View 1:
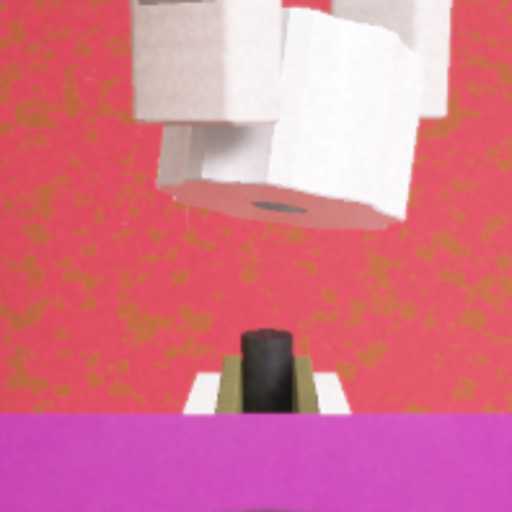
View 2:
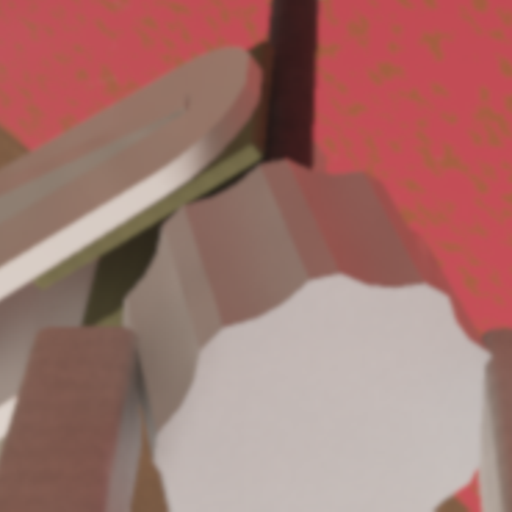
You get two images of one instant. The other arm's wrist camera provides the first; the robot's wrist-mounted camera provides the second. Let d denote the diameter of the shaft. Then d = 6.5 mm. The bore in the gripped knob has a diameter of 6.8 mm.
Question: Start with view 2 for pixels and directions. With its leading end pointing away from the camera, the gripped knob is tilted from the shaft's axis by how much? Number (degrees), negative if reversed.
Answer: 2

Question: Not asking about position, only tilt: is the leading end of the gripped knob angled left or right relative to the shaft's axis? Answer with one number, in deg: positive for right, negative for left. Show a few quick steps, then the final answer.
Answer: Leading end at (279, 300)
10 mm back along its center line: (305, 366)
If it were straight, that would be at (274, 371)
The difference has a component of 30.4 px right
At about 11.24 px/mm, that's 30.4 / 11.24 = 2.7 mm
Its rear end leans asin(2.7 / 10) = 16° that way, so its leading end points left
=> -16

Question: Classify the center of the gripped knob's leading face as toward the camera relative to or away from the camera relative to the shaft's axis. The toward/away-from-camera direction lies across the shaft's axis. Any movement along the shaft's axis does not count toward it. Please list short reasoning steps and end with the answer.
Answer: View 2: leading end at (279, 300), shaft at (281, 193)
View 1: leading end at (279, 207), shaft at (267, 334)
Let g be the gap along the axis, d the offset away from view 2's camera, and s the offset to the right in view 2
s ≈ 0.5 mm
In view 2 it looks 9.6 mm out along the axis: 0.54 g + 0.84 d = 9.6
In view 1 it looks 15.1 mm out along the axis: 0.98 g - 0.13 d + 0.16 s = 15.1
Solving: g = 15.5 mm, d = 1.5 mm
=> Away
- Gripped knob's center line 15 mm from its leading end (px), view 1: (296, 82)
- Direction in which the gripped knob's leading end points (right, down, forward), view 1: [-0.13, 0.99, 0.04]
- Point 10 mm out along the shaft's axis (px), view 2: (277, 251)
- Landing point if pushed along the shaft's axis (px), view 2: (285, 205)
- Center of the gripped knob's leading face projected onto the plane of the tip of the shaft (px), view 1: (279, 334)
